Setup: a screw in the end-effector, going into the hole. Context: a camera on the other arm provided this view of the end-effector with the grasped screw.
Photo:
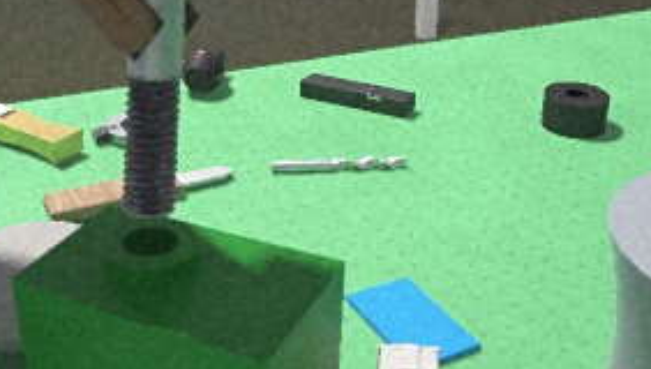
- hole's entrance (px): [150, 241]
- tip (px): [148, 209]
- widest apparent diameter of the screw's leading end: 49 px
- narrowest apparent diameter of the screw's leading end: 18 px
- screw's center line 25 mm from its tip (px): [151, 128]
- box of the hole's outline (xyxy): [121, 226, 178, 256]
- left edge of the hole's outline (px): [121, 243]
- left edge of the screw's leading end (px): [124, 208]
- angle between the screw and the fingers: 52°
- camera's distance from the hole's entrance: 26.9 cm
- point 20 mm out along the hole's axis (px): [146, 182]
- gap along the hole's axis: 11.2 mm
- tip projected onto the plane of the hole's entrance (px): [151, 241]

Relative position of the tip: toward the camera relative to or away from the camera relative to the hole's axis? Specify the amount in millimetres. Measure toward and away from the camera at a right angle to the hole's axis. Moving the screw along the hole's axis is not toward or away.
0.4 mm toward

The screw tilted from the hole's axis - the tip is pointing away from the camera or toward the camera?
toward

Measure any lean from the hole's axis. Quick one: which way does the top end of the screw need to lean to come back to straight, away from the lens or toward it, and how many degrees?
Toward the lens, 7°

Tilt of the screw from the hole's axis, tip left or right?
left

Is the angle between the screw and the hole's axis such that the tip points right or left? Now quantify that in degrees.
6° left
